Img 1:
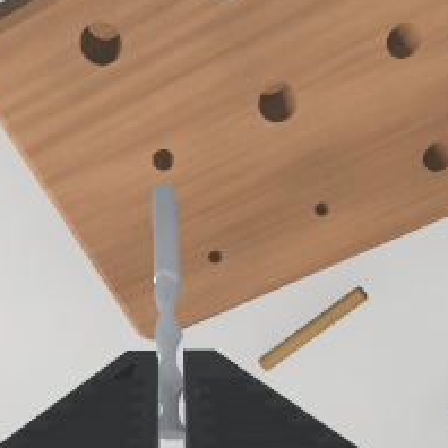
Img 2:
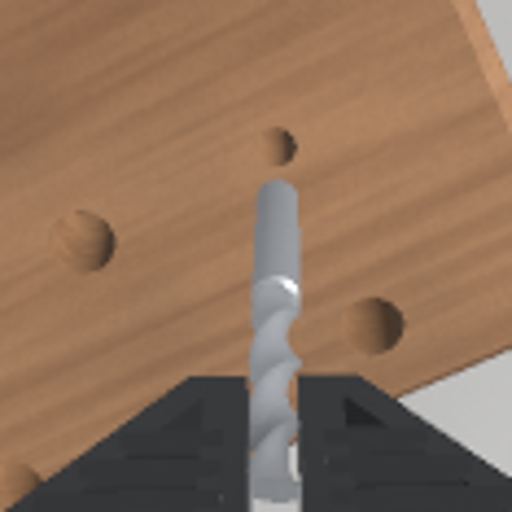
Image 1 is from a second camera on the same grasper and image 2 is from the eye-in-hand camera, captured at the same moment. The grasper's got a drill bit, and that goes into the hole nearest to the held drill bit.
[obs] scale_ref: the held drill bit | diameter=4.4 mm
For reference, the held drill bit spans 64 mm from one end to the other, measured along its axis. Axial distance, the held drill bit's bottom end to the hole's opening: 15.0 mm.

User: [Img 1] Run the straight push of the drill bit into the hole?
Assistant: Not yet. Swing the drill bit's tail end 5° towards the camera, pivoting on its leading end. Then push it straight in.
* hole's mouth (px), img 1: [163, 160]
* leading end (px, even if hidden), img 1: [164, 192]
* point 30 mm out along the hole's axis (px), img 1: [165, 229]
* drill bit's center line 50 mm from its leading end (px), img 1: [170, 365]
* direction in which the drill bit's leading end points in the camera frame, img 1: [-0.03, -0.72, 0.69]
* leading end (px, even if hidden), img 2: [277, 199]
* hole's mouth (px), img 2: [276, 147]
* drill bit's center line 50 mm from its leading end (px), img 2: [274, 401]
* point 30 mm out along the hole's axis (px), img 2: [277, 259]
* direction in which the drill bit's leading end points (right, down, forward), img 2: [0.00, -0.49, 0.87]
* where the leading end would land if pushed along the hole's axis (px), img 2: [276, 147]
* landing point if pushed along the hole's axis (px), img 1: [163, 160]
